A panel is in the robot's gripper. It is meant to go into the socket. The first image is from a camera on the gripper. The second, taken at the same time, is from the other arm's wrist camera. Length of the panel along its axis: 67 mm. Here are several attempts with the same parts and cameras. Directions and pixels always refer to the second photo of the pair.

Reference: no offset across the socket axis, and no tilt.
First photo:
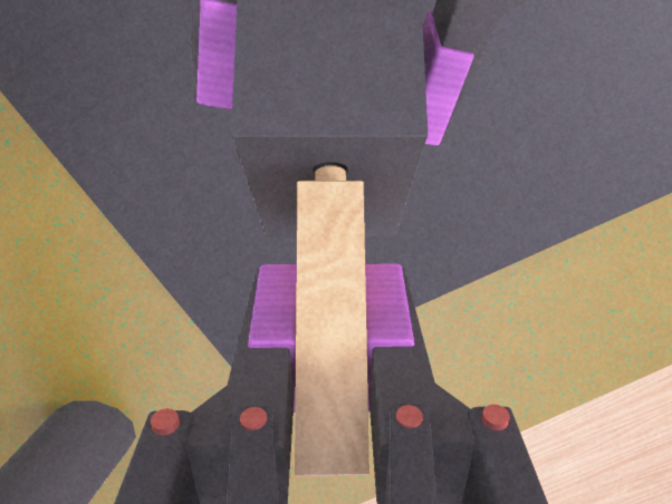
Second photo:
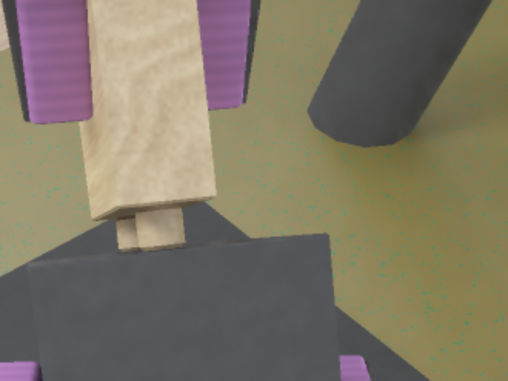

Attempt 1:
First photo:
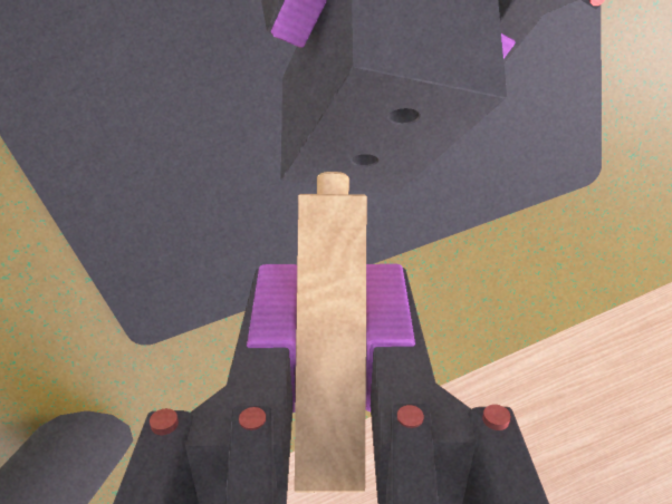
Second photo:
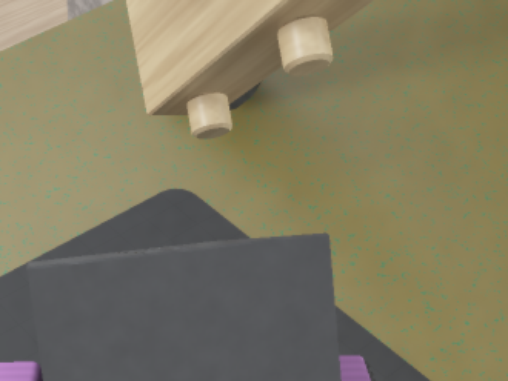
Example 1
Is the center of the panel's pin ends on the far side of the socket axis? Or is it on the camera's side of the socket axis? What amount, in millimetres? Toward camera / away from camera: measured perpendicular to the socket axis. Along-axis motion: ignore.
camera's side, 5 mm
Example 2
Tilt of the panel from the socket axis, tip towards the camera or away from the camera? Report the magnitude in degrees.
towards, 9°
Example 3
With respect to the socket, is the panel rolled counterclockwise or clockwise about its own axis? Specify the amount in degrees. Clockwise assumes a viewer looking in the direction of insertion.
counterclockwise, 19°
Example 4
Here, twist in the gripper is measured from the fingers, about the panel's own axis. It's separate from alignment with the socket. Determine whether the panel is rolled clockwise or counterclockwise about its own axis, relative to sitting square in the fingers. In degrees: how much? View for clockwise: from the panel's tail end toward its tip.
0°
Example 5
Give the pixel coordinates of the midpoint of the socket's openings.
[149, 250]
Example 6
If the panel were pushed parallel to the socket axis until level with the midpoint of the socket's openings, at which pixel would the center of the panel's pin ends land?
[269, 237]
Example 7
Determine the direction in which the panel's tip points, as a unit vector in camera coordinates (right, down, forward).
[0.18, 0.98, 0.00]
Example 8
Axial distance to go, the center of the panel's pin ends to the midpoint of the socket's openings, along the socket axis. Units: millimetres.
21 mm

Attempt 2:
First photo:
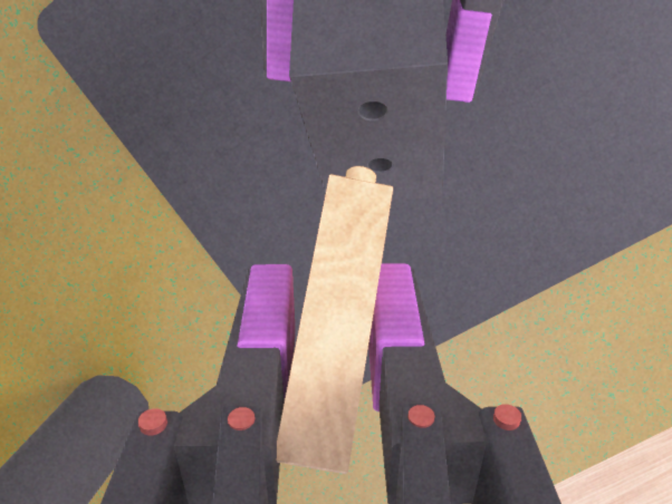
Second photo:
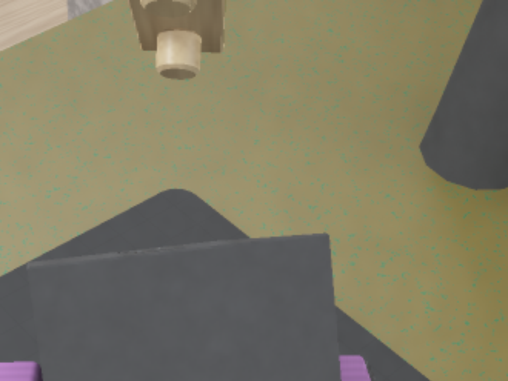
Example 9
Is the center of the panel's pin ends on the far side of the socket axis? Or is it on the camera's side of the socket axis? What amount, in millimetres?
camera's side, 15 mm
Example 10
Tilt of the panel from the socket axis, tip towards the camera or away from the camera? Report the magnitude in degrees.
towards, 6°
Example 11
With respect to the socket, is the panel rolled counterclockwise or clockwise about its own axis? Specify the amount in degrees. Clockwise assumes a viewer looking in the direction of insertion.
clockwise, 13°
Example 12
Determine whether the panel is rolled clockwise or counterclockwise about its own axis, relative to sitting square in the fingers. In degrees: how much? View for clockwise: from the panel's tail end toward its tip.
clockwise, 4°
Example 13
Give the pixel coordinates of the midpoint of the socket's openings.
[149, 250]
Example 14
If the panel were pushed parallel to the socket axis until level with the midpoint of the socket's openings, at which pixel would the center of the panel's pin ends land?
[195, 246]
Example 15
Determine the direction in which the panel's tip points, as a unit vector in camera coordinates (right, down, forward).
[-0.04, 1.00, 0.06]
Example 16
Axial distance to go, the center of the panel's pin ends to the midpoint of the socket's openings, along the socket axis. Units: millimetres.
29 mm

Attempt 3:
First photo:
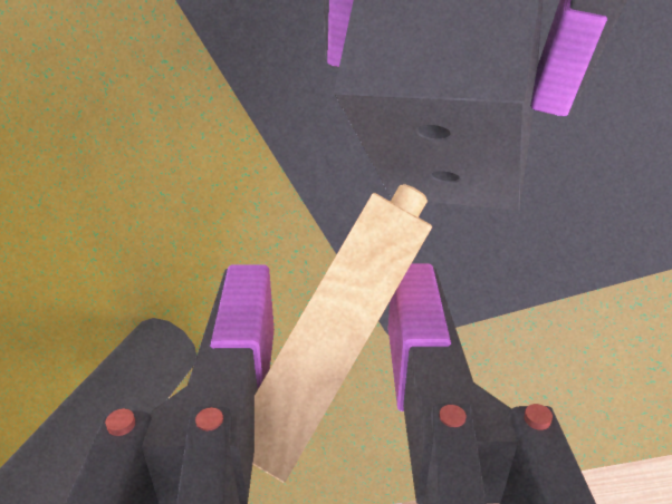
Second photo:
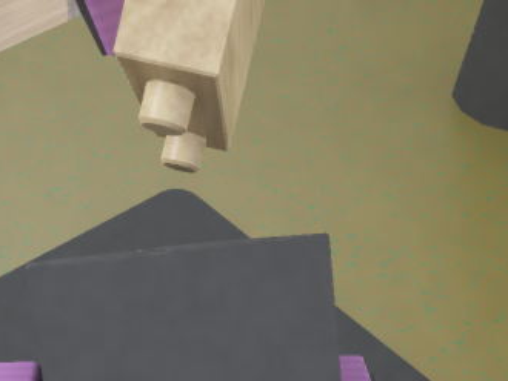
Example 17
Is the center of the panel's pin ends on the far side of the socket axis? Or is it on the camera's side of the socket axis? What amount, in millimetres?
camera's side, 5 mm
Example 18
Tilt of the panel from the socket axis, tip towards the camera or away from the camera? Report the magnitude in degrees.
towards, 5°
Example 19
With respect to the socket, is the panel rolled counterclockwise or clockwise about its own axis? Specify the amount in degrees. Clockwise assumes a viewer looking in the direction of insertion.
clockwise, 16°
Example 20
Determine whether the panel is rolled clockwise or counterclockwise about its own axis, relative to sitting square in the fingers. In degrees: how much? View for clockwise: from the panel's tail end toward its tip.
counterclockwise, 3°
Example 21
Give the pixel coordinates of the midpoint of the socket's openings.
[149, 250]
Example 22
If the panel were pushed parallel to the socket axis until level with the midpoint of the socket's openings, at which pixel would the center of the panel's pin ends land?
[182, 247]
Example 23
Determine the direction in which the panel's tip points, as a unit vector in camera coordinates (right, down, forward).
[-0.23, 0.97, 0.06]
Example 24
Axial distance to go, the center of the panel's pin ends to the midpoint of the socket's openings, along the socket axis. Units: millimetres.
15 mm
